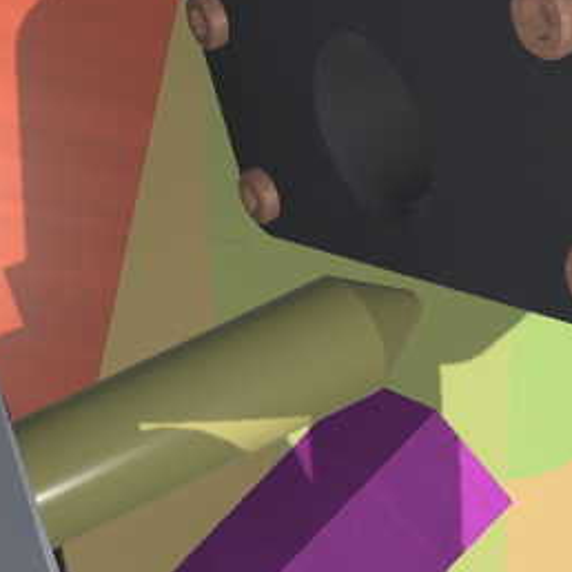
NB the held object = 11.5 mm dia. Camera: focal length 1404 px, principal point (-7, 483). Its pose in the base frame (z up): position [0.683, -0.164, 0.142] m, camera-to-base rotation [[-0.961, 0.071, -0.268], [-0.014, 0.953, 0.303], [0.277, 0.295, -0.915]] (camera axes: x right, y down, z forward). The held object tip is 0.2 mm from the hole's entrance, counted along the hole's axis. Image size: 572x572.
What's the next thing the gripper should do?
Move the held object 15 mm toward the top of the picture and 5 mm toward the viewer. Then slide it straight in.

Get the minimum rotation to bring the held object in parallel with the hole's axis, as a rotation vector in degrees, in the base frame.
[0, 1, 0]

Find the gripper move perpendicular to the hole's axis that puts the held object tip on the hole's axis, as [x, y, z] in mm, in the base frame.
[6.1, -15.1, -0.4]

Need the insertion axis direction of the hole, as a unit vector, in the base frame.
[-0.93, -0.37, 0.00]
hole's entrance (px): (368, 130)
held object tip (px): (413, 303)
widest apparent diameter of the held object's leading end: 29 px
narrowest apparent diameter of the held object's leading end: 13 px
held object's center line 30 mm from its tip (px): (121, 443)
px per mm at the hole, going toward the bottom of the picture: 11.7
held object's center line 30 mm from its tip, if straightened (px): (120, 442)
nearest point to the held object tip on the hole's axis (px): (367, 131)
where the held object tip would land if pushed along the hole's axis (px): (415, 302)
